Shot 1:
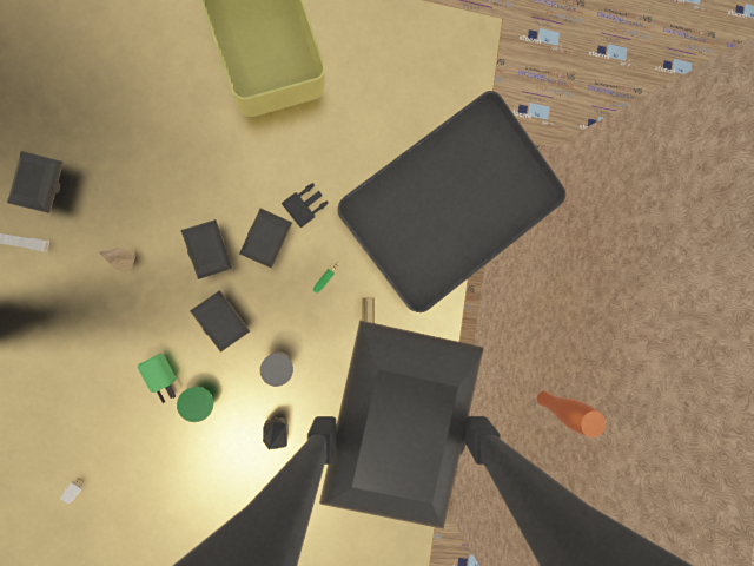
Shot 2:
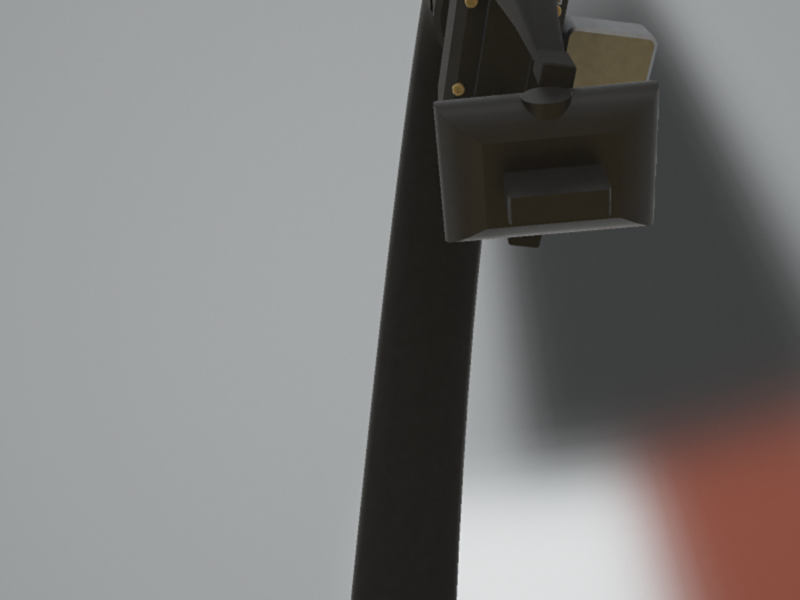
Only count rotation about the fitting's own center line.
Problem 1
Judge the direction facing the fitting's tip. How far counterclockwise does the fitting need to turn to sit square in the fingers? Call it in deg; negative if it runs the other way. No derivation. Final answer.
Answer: -12.5
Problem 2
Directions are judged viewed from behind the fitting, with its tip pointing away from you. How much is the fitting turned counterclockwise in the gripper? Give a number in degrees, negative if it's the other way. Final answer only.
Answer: -12.5
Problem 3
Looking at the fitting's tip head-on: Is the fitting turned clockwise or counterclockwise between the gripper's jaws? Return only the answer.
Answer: counterclockwise
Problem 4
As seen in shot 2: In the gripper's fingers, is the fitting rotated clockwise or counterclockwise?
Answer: counterclockwise
